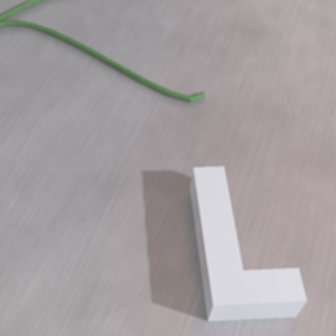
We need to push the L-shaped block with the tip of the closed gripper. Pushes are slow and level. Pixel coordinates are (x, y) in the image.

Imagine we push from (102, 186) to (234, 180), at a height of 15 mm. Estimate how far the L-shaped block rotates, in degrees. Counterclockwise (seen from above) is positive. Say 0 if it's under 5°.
-37
